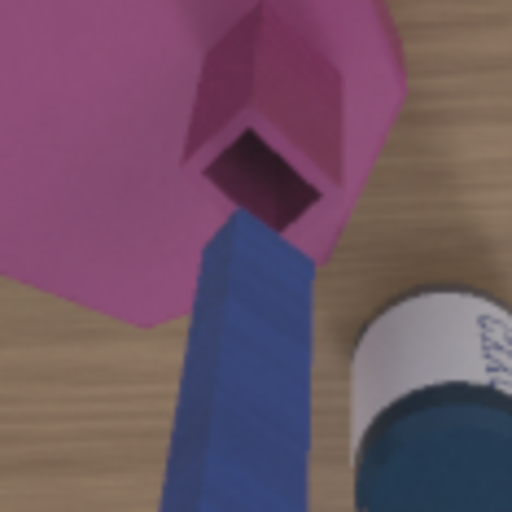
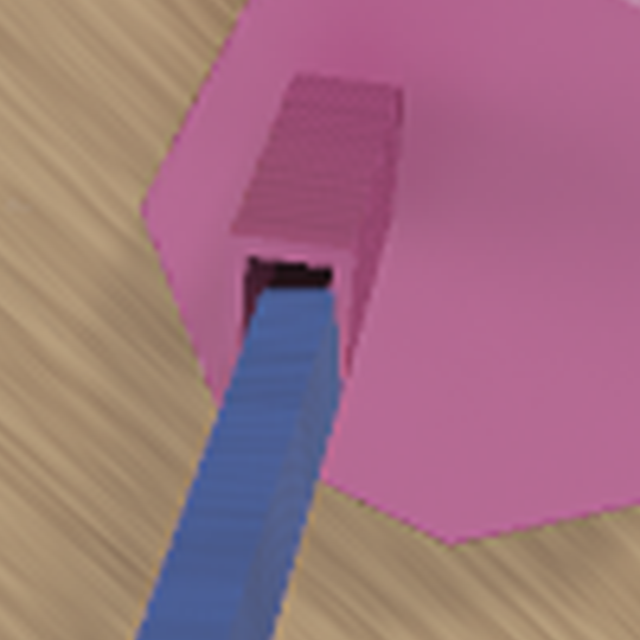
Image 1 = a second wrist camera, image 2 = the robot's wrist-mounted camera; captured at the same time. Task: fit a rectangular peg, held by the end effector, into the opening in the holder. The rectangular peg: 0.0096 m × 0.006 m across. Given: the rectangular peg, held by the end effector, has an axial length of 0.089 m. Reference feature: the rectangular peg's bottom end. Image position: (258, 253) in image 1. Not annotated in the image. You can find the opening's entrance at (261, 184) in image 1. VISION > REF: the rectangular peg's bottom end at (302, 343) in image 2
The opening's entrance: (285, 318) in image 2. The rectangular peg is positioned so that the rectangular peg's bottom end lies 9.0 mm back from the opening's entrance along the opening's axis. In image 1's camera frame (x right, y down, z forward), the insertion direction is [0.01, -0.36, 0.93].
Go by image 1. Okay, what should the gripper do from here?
Roll the rectangular peg 7° clockwise, as seen from its rear end. Move the rectangular peg 3.7 mm closer to the camera. Then guide it straight in.
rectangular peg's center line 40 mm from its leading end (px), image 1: (237, 468)
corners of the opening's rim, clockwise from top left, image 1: (200, 172), (249, 126), (323, 195), (274, 240)
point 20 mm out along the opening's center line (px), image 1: (253, 267)
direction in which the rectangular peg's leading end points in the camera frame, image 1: [0.01, -0.36, 0.93]
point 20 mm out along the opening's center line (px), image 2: (246, 431)
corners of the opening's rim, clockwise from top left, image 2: (245, 255), (332, 267), (323, 380), (238, 369)
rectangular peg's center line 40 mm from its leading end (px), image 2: (218, 604)
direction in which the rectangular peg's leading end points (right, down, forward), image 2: [0.04, -0.49, 0.87]
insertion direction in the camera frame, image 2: [0.04, -0.48, 0.87]
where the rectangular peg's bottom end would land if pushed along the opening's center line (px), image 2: (318, 295)
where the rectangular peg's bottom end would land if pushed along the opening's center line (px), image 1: (262, 216)
